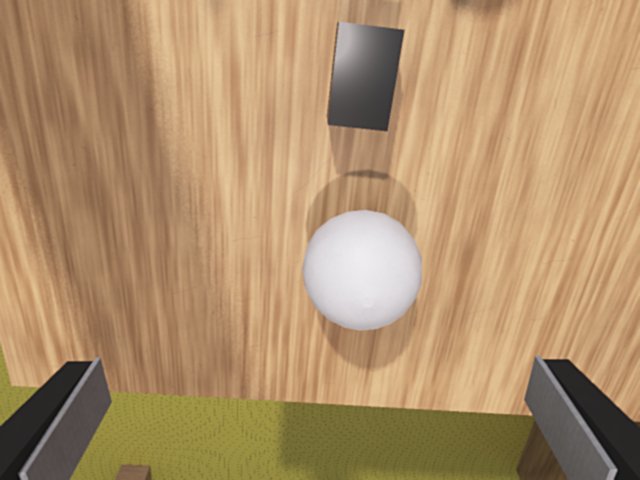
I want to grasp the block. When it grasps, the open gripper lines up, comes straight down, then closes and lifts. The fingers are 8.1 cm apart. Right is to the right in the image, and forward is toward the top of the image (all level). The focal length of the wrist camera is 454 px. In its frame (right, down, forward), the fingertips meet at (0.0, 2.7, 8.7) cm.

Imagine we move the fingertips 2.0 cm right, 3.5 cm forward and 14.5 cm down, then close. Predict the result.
It's held firmly, and lifts cleanly.

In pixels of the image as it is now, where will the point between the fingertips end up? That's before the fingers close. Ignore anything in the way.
(362, 91)

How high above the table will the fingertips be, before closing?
1.2 cm

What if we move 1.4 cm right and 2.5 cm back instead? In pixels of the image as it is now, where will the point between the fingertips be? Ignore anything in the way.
(384, 468)

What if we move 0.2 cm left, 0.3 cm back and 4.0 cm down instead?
(310, 284)

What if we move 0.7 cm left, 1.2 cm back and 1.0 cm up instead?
(282, 468)

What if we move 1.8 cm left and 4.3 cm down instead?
(252, 269)

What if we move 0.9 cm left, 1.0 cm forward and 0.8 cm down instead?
(271, 311)

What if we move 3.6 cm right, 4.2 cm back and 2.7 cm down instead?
(442, 425)
